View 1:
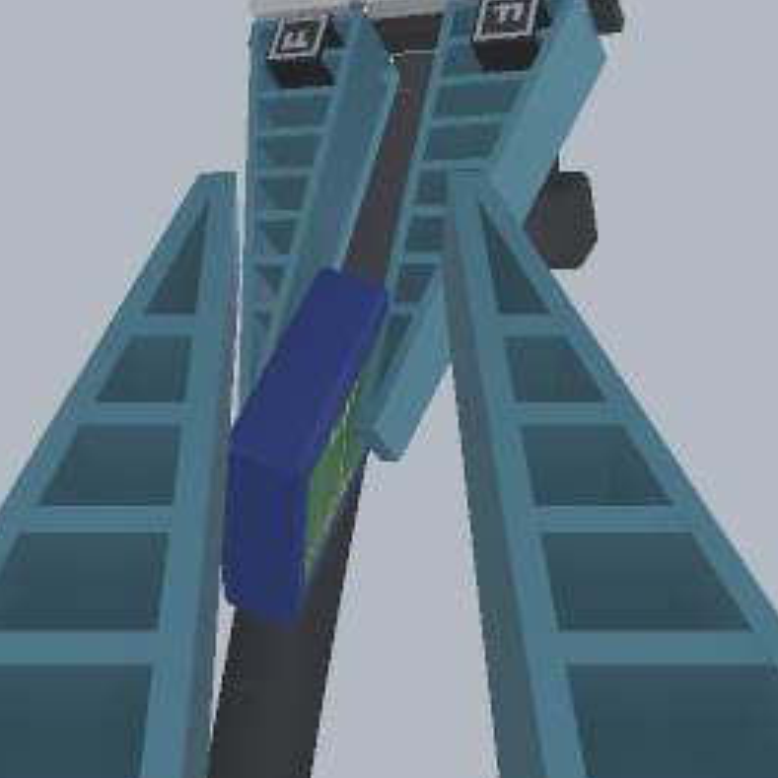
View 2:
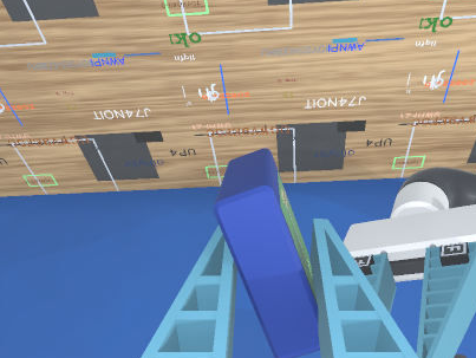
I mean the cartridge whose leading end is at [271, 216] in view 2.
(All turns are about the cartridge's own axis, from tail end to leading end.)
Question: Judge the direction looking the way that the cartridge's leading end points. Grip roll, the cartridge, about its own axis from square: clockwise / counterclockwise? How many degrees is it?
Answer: Counterclockwise, 20°
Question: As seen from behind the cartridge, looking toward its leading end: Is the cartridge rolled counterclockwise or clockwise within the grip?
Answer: Counterclockwise
